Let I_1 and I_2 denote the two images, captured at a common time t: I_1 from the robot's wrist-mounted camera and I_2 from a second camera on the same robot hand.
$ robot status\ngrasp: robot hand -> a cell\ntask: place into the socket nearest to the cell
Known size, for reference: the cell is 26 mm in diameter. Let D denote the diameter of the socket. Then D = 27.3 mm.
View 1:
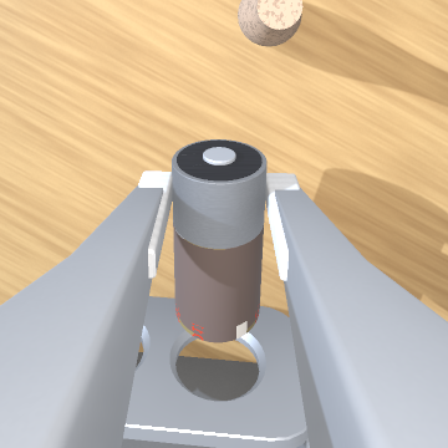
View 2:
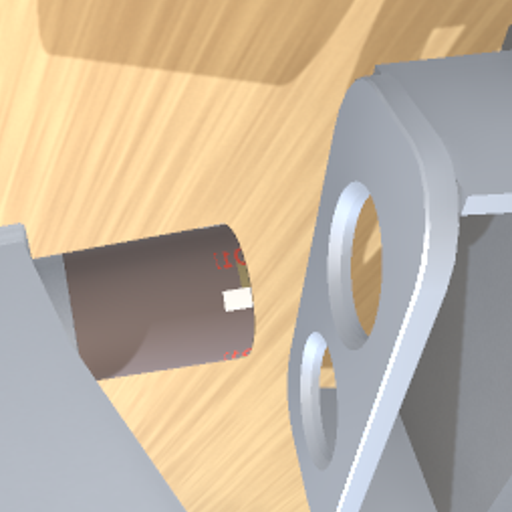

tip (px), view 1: [217, 304]
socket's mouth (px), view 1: [217, 356]
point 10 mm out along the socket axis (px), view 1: [219, 328]
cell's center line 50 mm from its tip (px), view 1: [219, 158]
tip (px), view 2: [234, 290]
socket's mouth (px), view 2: [351, 267]
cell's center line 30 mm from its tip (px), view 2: [79, 317]
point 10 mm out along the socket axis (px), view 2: [293, 269]
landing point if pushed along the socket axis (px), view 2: [355, 286]
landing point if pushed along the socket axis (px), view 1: [213, 367]
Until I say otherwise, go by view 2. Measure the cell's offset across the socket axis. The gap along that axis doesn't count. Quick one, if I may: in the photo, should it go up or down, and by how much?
Up, 3.6 mm
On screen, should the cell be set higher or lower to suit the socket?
higher
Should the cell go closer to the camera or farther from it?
Farther
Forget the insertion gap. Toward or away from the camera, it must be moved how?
Away from the camera
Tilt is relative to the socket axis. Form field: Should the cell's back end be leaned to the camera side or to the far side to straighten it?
The back end should be leaned 6° to the far side.
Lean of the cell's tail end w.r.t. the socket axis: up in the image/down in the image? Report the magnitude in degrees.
down, 8°
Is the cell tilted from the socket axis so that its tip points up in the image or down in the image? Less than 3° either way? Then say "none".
up
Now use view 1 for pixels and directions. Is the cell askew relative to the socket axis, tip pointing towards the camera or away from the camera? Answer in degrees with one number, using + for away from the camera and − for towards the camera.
+10
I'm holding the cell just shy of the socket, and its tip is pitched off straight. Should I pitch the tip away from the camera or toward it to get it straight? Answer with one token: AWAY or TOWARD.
TOWARD
